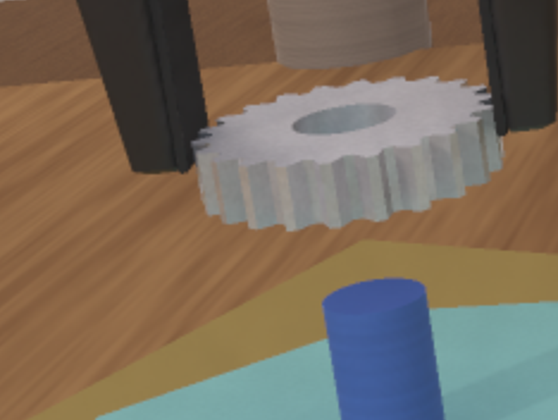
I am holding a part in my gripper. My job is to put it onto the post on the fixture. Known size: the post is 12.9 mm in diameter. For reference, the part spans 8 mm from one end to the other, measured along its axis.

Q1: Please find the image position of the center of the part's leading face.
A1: [353, 178]
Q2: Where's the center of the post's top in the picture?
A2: [373, 296]
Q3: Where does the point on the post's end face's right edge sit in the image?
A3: [425, 287]
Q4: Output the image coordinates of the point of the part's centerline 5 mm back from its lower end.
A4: [347, 141]
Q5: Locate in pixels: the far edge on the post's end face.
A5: [371, 280]
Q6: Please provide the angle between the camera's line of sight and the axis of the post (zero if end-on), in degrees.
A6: 72
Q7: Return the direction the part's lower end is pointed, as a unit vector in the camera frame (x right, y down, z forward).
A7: [0.15, 0.95, 0.27]
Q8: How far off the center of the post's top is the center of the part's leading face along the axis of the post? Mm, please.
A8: 12.3 mm
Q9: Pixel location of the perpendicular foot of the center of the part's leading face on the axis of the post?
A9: [359, 200]
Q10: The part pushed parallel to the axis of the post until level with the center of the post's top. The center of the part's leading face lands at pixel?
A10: [368, 270]
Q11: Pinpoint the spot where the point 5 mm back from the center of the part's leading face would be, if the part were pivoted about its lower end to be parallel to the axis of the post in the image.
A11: [347, 141]
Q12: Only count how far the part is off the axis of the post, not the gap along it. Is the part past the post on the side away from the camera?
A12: Yes
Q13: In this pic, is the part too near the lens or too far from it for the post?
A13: Too far
